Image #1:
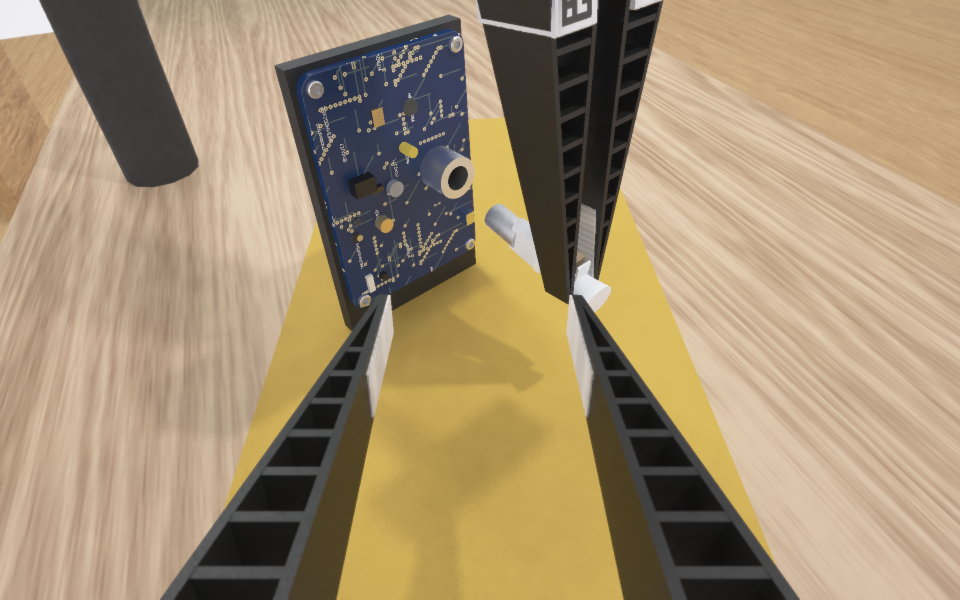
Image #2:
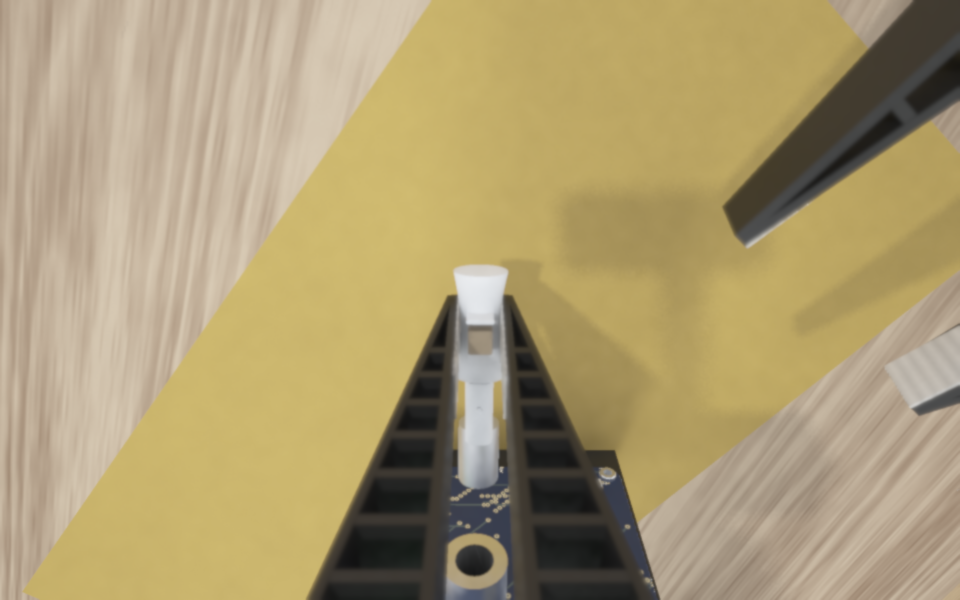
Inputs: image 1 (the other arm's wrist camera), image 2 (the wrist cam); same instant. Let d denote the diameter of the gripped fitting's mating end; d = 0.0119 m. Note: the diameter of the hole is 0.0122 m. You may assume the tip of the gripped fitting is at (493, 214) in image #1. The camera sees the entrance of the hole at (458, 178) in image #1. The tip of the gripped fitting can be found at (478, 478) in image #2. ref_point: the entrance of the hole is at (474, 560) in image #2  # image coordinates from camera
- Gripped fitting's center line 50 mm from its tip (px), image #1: (572, 279)
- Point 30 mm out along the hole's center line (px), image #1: (500, 202)
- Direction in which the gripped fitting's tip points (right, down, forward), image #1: [-0.64, -0.61, 0.46]
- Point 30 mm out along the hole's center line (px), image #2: (474, 487)
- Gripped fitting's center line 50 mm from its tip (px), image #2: (480, 321)
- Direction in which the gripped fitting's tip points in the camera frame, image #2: [-0.01, 0.96, 0.27]
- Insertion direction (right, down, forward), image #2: [0.00, 0.90, 0.44]
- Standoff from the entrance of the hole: 26.6 mm
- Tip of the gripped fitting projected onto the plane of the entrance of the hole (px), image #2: (478, 540)
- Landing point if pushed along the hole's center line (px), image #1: (457, 192)
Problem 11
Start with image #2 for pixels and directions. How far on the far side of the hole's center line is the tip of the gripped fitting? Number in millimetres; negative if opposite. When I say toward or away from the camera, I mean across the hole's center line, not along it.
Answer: 7.6
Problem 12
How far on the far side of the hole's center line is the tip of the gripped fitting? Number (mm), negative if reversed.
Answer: 7.6
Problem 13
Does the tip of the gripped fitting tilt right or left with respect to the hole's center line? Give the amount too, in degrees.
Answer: Left, 1 deg
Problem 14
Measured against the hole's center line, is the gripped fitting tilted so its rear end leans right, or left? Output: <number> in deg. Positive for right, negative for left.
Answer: 1
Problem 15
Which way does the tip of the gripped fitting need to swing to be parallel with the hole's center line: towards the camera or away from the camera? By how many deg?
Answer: Away, 11 deg
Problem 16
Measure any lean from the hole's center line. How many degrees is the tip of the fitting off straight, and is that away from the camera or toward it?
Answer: 11°, toward the camera
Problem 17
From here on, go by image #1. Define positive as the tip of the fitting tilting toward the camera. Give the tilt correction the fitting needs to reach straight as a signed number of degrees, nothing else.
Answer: -7
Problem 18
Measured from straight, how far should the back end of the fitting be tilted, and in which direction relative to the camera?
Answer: 7°, toward the camera
